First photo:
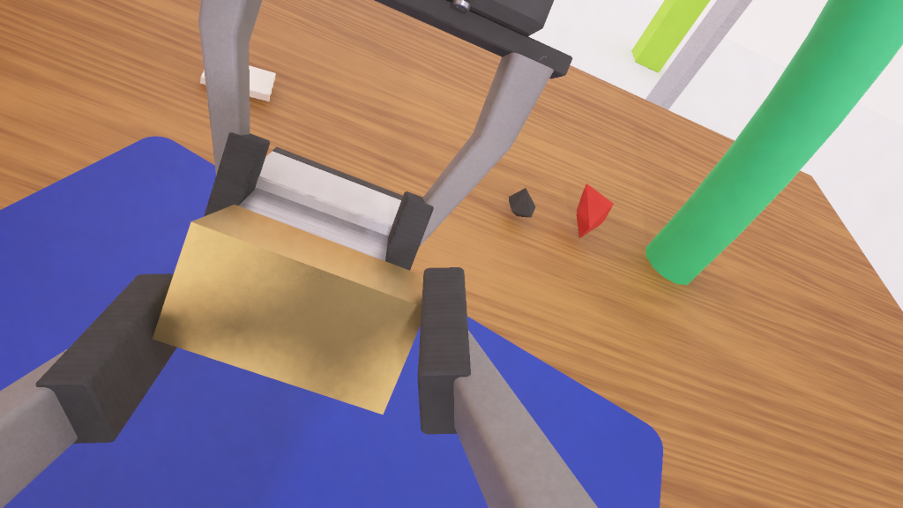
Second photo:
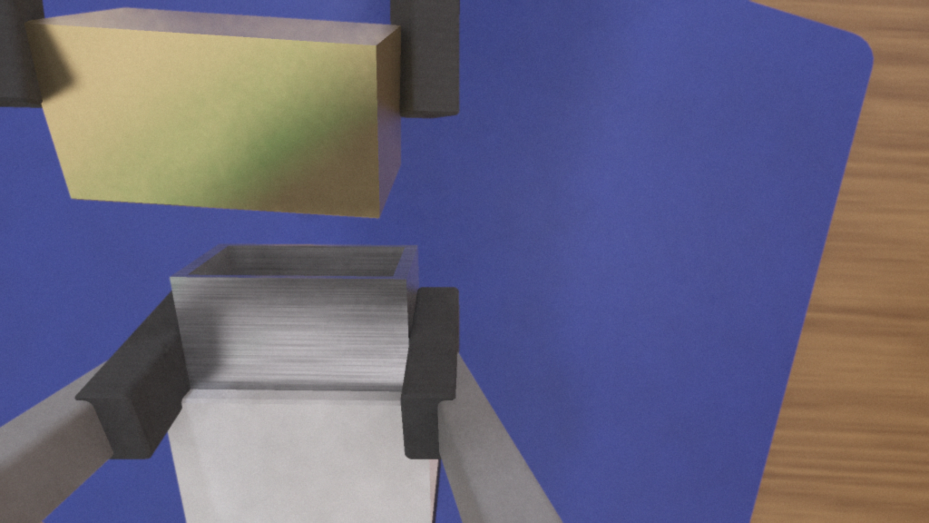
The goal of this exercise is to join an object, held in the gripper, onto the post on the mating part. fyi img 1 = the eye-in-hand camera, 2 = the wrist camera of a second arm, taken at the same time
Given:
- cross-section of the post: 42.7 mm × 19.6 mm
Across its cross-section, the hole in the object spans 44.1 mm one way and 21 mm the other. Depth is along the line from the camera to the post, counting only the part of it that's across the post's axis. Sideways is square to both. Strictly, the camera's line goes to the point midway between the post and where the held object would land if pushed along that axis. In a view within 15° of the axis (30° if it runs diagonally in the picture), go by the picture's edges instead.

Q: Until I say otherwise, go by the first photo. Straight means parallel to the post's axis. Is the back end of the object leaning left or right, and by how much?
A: Left, 3.8°
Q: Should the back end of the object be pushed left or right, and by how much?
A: Right, 3.8°
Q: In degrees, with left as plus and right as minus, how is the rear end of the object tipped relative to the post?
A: +3.8°
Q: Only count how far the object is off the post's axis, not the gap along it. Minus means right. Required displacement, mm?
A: 5.1 mm
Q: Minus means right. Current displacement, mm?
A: -5.1 mm
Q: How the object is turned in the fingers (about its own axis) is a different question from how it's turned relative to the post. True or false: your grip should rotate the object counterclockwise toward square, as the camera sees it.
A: True
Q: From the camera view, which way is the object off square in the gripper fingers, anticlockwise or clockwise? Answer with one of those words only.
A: clockwise
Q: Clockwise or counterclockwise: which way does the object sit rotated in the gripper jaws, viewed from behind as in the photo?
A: Clockwise
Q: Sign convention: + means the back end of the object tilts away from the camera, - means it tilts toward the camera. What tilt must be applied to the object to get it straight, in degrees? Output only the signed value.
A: +9.6
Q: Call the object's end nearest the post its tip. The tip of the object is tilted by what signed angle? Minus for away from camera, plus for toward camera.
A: -9.6°
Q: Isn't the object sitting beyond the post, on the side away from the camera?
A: No
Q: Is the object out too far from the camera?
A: No
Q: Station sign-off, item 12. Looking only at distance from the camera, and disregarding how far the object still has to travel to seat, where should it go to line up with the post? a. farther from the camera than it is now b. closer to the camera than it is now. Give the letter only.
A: a
